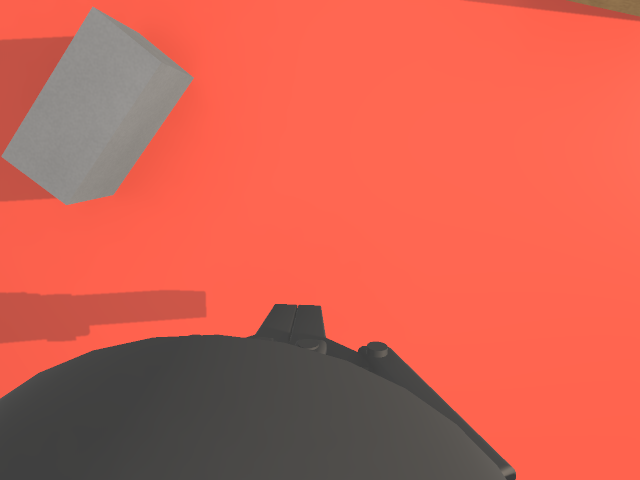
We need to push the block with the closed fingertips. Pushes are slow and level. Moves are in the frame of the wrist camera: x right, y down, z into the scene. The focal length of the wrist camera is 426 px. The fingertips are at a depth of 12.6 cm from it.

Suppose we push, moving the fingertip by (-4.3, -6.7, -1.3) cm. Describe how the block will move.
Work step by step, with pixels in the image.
The push goes from (297, 319) to (133, 76).
In the image, it goes mostly up.
The center of mass is at (104, 114). Projected to the push's height, it's at (89, 112).
The push's line passes right of the center of mass.
Pushing up, right of the center of mass, turns it counterclockwise.
Answer: It slides, and turns counterclockwise by about 30° (seen from above).

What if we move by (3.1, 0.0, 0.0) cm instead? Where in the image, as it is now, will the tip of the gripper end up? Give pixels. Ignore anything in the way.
(403, 319)

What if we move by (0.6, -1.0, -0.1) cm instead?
(318, 285)
